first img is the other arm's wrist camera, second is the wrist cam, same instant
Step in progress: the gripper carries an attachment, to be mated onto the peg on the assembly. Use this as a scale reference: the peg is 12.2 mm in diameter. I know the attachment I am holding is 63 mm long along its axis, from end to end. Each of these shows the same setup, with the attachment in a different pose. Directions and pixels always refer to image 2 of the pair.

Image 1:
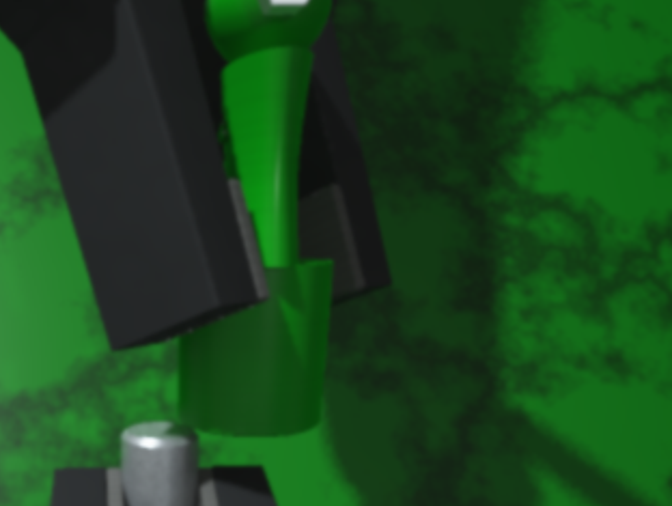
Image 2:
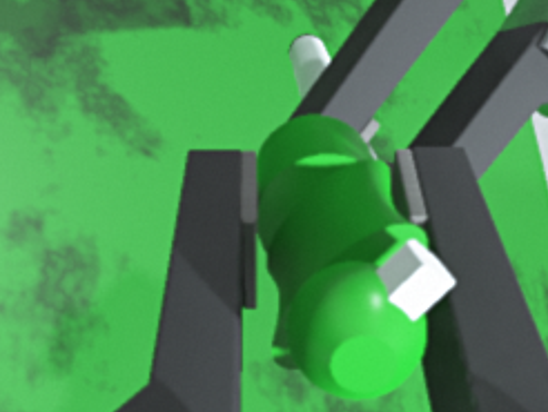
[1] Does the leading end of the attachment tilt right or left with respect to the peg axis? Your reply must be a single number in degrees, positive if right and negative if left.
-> 0
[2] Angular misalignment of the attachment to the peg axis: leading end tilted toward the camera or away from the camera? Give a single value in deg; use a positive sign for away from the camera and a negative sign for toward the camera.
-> 0
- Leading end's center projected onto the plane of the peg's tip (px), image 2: [312, 168]

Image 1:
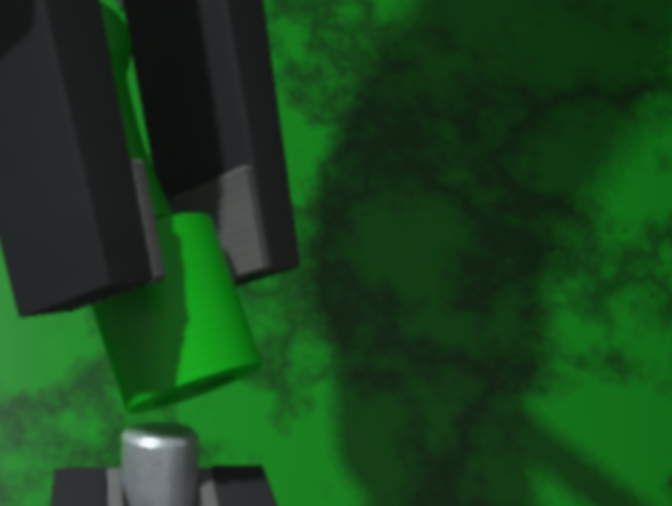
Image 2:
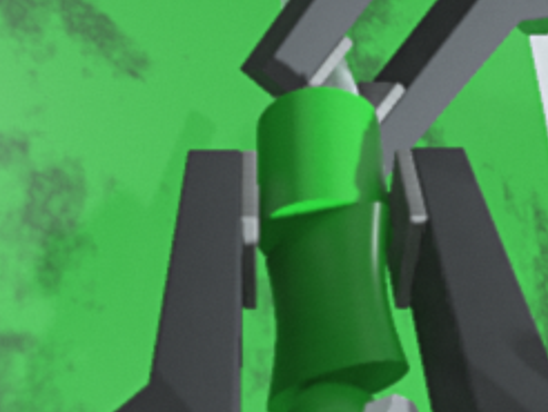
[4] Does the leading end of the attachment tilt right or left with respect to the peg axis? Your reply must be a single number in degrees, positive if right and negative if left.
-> 7
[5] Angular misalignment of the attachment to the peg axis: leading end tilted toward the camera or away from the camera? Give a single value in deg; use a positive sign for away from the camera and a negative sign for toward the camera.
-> -26
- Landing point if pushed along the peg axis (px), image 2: [314, 116]

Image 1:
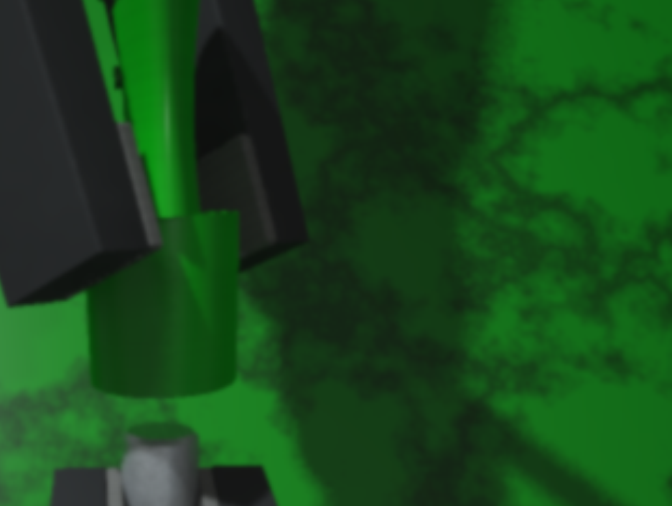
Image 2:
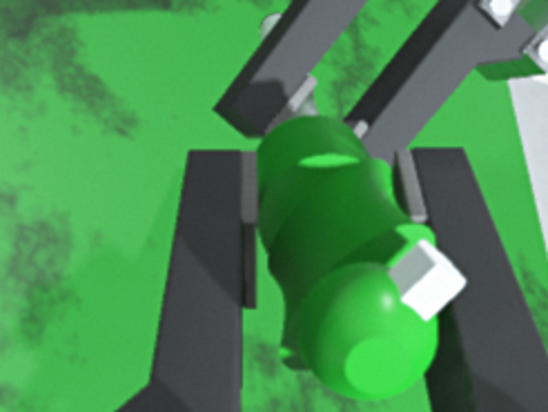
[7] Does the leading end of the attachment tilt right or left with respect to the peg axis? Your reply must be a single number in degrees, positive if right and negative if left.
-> -3
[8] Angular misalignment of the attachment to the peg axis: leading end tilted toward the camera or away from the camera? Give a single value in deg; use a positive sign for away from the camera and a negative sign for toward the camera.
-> -1
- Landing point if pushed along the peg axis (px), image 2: [306, 157]

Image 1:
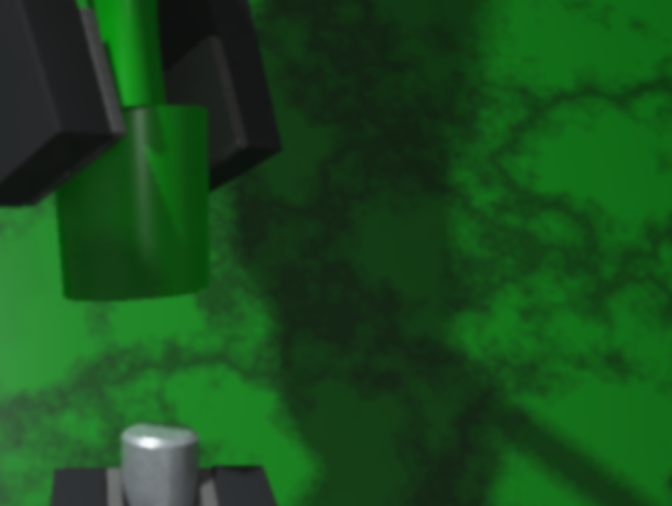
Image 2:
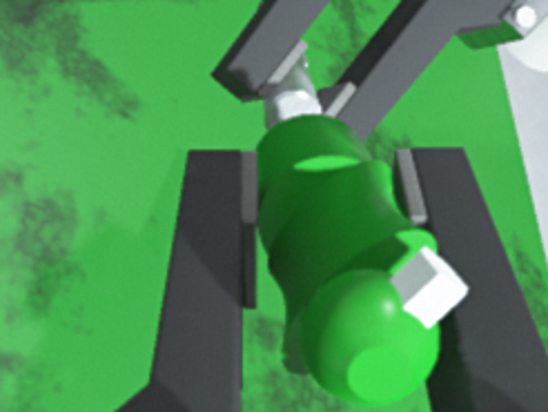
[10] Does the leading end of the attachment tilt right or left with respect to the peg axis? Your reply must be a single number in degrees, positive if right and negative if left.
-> -3
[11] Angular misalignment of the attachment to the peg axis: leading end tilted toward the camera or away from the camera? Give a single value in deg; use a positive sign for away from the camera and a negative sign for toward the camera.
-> -2
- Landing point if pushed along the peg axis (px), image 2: [302, 136]

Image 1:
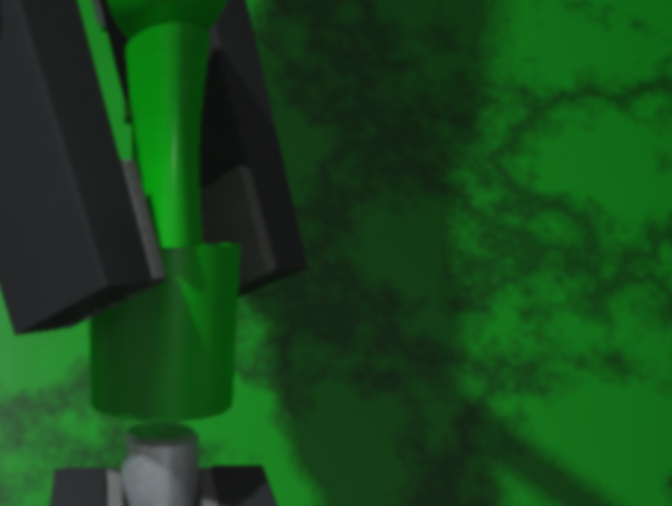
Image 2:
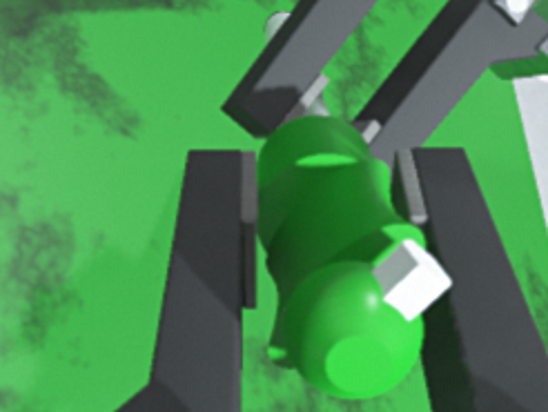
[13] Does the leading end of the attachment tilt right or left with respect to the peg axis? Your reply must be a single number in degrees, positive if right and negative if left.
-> 0
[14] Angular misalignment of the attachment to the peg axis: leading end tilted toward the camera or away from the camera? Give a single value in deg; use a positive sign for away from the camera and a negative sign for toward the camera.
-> 0
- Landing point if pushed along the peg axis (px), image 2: [313, 164]
